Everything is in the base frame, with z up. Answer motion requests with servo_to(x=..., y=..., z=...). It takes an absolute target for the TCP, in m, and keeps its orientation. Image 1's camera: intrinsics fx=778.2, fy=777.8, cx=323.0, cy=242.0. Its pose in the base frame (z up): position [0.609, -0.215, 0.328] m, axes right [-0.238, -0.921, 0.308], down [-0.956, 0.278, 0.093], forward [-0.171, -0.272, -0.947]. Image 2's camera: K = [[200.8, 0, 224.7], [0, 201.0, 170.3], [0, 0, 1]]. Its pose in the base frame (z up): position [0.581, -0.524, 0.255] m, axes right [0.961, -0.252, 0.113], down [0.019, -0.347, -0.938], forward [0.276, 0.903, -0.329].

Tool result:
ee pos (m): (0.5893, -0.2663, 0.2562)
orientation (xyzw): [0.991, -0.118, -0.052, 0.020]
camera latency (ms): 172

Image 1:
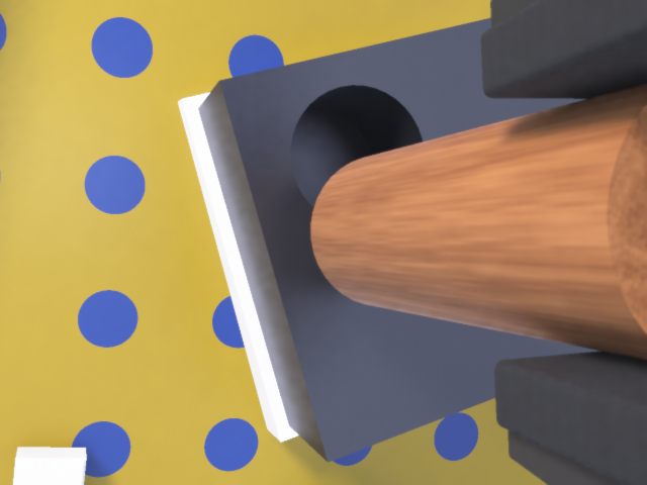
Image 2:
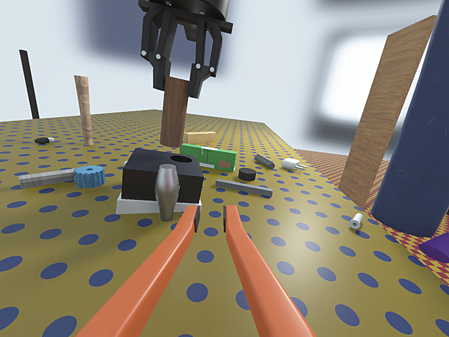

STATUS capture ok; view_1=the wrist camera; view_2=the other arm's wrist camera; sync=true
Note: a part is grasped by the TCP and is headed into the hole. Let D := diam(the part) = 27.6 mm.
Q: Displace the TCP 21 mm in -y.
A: servo_to(x=0.5893, y=-0.2873, z=0.2562)
